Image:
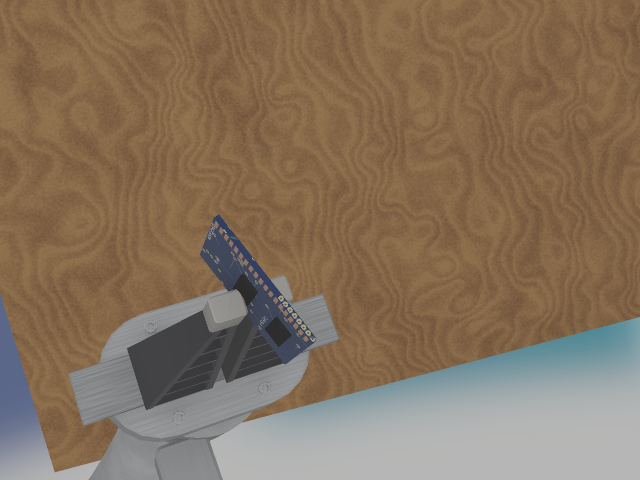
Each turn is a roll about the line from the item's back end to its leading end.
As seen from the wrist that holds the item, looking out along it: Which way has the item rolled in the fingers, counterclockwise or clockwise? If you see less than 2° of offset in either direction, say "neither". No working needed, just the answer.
Clockwise
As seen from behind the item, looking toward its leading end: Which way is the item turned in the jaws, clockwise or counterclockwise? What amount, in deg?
Clockwise, 19°
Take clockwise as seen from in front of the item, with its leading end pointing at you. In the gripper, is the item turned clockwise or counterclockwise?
Counterclockwise
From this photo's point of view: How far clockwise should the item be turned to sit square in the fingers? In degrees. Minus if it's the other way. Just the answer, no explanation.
19
